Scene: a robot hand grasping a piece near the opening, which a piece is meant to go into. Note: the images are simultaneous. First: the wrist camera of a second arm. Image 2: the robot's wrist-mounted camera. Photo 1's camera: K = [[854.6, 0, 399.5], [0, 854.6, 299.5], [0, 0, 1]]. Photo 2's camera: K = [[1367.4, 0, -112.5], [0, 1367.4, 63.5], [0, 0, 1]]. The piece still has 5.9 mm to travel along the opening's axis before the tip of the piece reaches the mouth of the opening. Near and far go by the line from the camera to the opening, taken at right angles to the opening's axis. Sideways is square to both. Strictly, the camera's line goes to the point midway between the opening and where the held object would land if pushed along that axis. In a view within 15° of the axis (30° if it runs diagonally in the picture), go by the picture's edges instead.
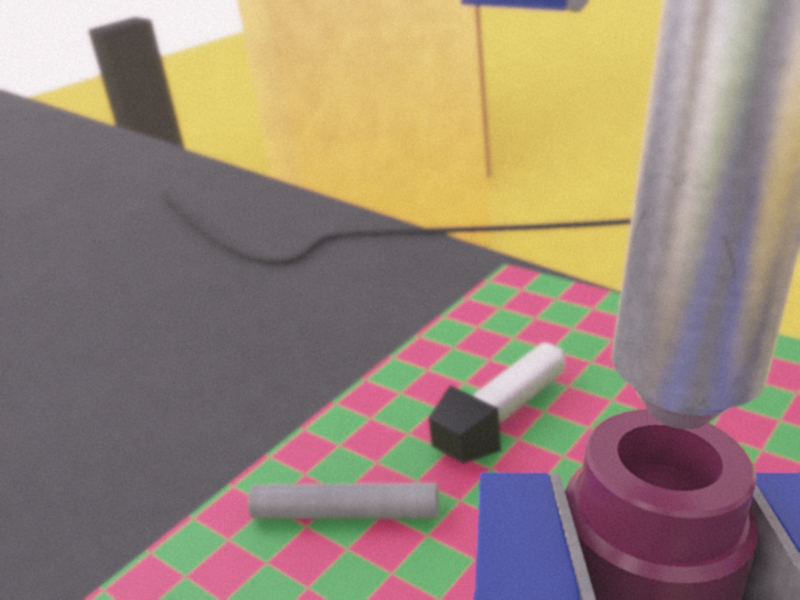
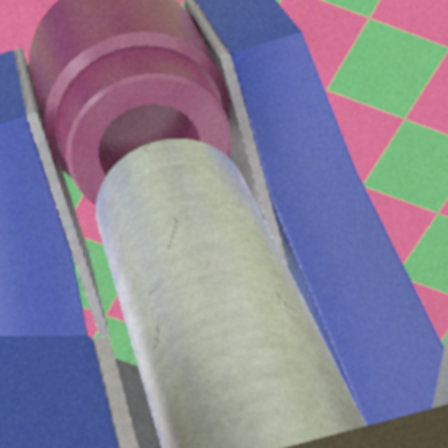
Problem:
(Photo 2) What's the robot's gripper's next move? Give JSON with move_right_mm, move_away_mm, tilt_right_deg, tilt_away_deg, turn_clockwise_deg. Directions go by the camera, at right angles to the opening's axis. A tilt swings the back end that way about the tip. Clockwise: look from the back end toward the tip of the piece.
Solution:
{"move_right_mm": 0.0, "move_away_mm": 0.0, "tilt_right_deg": 0, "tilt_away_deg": 0, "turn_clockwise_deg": 0}

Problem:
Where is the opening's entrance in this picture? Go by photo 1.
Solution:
(669, 456)

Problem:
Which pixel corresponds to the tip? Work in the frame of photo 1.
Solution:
(678, 409)

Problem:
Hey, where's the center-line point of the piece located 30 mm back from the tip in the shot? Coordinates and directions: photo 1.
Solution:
(737, 114)

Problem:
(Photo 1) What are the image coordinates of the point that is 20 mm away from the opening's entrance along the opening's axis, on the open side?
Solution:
(703, 284)

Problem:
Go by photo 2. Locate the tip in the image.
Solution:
(160, 177)

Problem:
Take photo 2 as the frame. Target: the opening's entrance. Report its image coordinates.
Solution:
(149, 149)

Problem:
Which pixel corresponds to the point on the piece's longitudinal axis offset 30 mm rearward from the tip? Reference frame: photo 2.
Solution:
(232, 364)

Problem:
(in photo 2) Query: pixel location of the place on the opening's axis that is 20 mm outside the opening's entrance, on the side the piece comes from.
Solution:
(190, 255)

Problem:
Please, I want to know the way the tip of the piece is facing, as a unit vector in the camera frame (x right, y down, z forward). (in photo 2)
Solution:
[-0.01, -0.41, 0.91]

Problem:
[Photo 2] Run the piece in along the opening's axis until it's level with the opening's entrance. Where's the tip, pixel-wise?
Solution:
(149, 149)

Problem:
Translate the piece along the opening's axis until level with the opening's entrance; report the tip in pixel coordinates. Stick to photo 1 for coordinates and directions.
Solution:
(669, 456)
